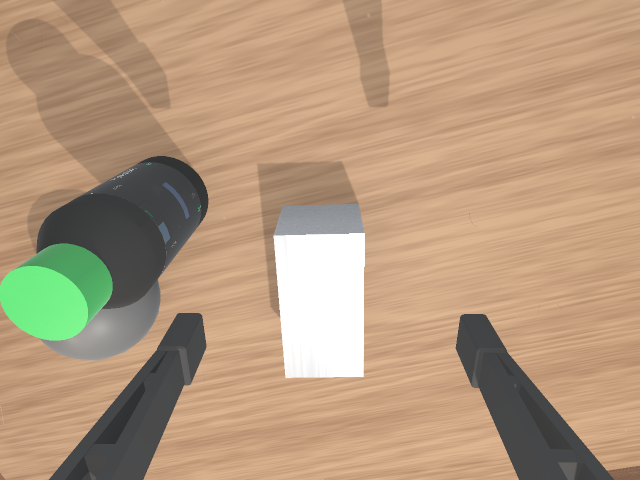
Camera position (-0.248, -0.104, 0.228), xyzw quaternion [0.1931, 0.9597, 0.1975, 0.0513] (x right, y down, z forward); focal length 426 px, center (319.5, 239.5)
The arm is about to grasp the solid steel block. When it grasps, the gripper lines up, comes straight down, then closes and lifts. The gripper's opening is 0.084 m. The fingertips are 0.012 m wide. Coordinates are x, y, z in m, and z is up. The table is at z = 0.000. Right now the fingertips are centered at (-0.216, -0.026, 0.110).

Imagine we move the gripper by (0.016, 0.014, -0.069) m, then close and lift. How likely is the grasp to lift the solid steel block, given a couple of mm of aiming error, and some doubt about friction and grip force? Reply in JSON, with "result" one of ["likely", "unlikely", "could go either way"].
{"result": "could go either way"}
